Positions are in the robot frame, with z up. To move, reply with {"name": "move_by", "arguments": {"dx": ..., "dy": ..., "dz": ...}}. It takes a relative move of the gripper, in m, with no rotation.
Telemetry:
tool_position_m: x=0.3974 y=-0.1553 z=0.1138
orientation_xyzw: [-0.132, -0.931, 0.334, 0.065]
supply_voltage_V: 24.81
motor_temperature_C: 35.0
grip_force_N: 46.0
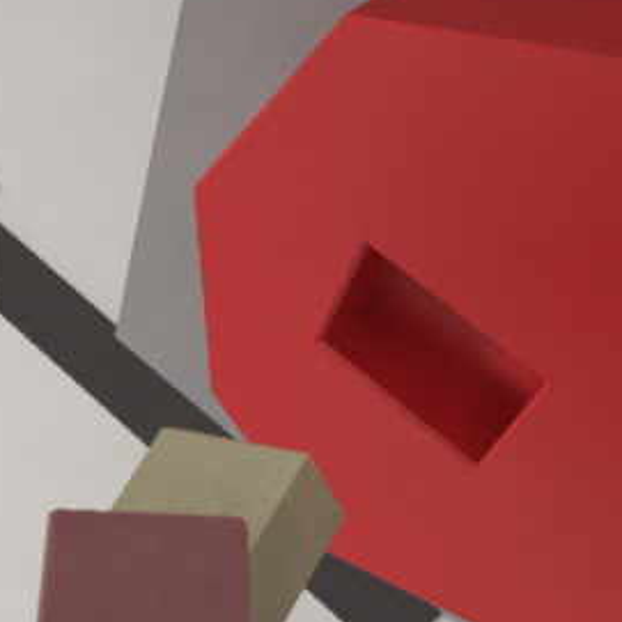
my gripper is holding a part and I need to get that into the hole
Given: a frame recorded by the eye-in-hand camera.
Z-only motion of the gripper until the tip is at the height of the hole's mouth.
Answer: {"name": "move_by", "arguments": {"dx": 0.0000, "dy": 0.0000, "dz": -0.0255}}

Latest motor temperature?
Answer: 35.0 C

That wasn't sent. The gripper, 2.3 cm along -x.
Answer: {"name": "move_by", "arguments": {"dx": -0.0230, "dy": 0.0000, "dz": 0.0000}}
